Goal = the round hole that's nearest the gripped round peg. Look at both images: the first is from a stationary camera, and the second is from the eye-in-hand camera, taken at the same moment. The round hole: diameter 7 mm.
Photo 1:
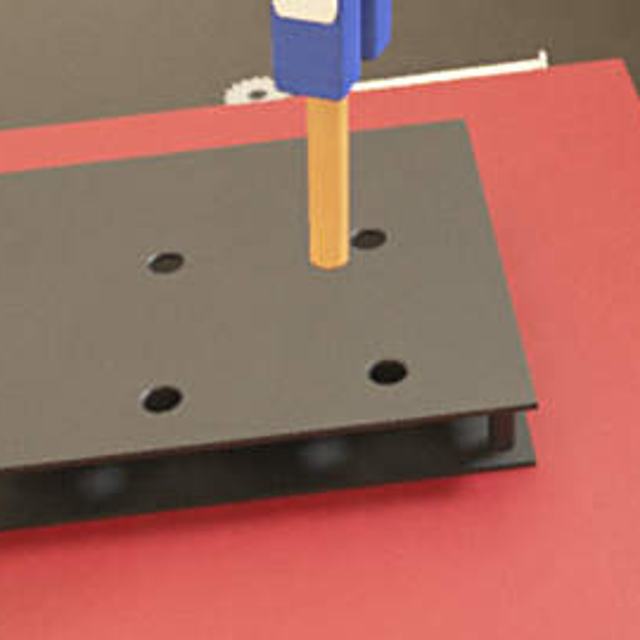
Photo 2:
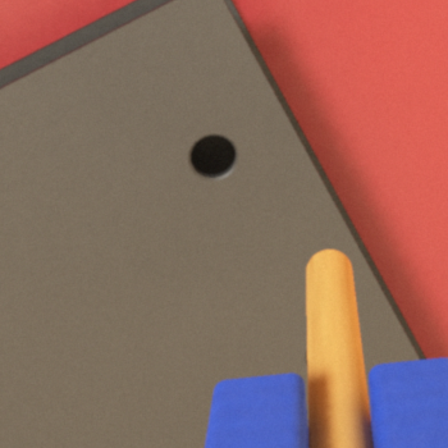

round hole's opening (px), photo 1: (387, 371)
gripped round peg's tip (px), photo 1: (329, 262)
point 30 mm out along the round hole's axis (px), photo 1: (372, 227)
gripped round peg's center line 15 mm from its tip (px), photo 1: (327, 170)
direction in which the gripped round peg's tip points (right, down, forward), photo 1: [-0.03, 0.71, 0.70]
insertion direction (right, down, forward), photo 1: [0.07, 0.64, 0.76]
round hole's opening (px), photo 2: (213, 157)
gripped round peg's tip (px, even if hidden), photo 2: (329, 268)
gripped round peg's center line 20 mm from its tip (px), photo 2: (335, 361)
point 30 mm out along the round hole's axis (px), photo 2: (218, 254)
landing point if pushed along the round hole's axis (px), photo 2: (298, 162)
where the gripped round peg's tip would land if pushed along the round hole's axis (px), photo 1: (350, 418)
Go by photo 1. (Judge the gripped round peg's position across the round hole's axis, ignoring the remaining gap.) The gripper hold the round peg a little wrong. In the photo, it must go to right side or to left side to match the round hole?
Right side
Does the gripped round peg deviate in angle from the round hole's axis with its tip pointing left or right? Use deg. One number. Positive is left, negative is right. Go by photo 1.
6
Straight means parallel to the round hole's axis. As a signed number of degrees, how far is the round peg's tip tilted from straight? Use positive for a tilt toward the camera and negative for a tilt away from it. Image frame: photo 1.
+4°
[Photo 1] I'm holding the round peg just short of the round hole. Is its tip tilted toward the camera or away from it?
Toward the camera.
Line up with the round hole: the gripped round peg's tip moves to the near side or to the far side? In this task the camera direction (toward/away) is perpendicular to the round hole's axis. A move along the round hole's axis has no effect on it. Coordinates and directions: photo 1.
far side
